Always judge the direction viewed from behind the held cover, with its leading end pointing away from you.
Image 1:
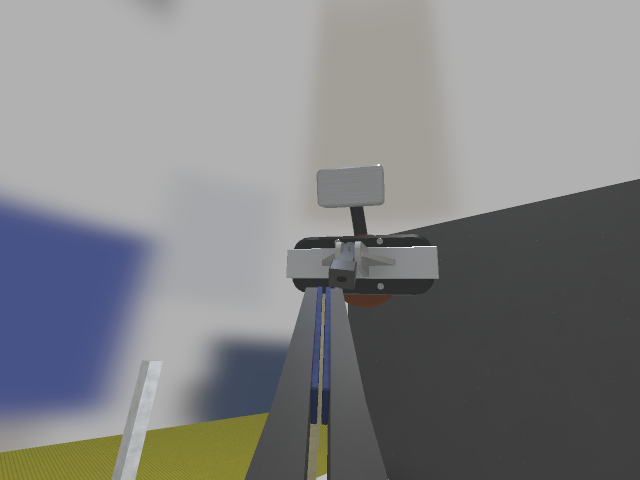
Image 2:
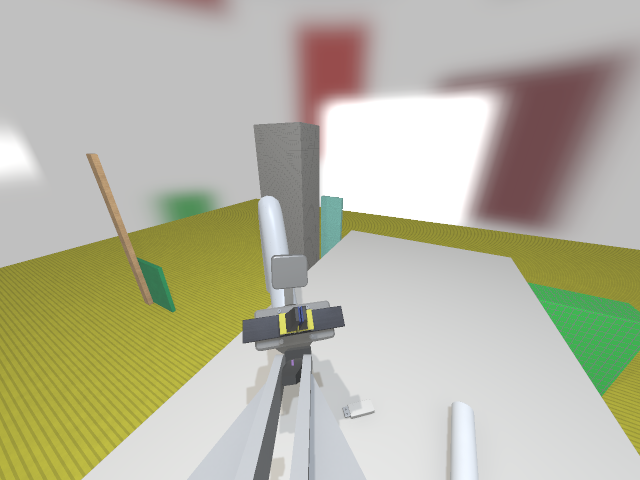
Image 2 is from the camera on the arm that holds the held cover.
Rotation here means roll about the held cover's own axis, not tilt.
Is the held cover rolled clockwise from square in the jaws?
No
